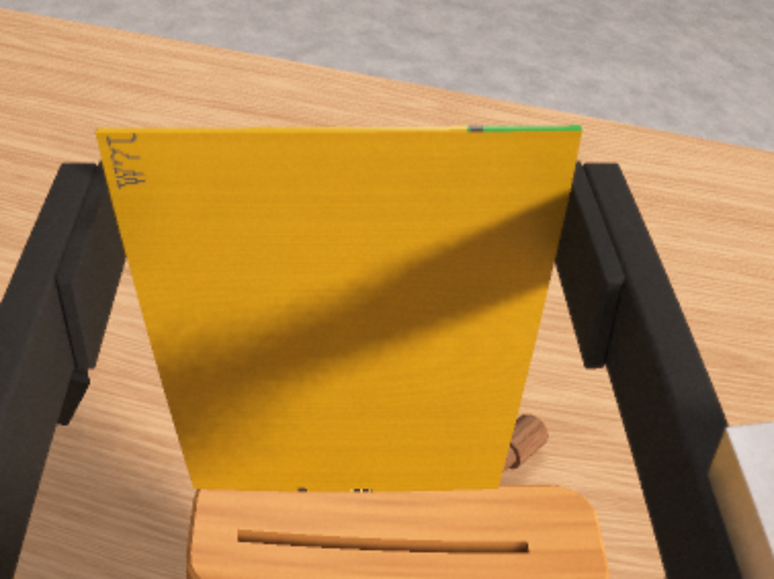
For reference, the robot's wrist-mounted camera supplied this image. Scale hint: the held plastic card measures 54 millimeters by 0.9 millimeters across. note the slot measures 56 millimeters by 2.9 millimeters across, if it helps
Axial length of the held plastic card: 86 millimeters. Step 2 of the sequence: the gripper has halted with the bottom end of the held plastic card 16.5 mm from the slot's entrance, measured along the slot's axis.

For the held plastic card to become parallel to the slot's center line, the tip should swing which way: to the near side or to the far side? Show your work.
Tip at [345, 490]
50 mm back along its center line: [342, 326]
If it were straight, that would be at [382, 281]
The difference has a component of 45.9 px to the near side
At about 4.79 px/mm, that's 45.9 / 4.79 = 9.6 mm
Its rear end leans asin(9.6 / 50) = 11° that way, so its tip points to the far side
Answer: Near side

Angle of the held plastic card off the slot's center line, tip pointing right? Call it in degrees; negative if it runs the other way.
5

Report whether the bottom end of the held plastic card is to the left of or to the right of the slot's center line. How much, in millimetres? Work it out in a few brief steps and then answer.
Tip at [345, 490], slot at [385, 544]
Gap along the axis ≈ 16.5 mm
Pushed straight in, it lands at [336, 540]
Its miss has a component of 49.1 px left
Scale that way ≈ 5.29 px/mm
Offset = 49.1 / 5.29 = 9.3 mm
Answer: Left, 9.3 mm

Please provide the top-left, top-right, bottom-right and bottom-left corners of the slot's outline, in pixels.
[237, 529], [527, 541], [529, 553], [236, 541]

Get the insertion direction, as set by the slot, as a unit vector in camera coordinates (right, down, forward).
[-0.10, 0.86, 0.50]

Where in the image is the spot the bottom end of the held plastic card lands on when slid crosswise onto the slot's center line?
[398, 495]

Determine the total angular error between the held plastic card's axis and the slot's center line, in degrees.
12°
